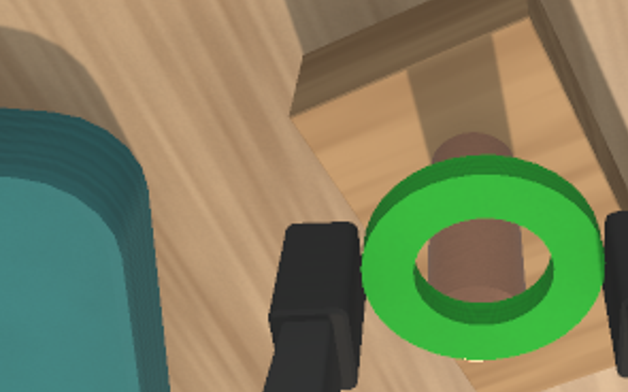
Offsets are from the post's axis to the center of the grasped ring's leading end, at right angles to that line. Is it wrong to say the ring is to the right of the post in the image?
No

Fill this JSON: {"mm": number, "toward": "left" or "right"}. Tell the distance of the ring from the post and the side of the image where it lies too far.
{"mm": 1, "toward": "right"}

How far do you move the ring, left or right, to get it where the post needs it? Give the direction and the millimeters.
1 mm left

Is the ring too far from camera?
No

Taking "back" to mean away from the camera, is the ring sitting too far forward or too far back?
too far forward
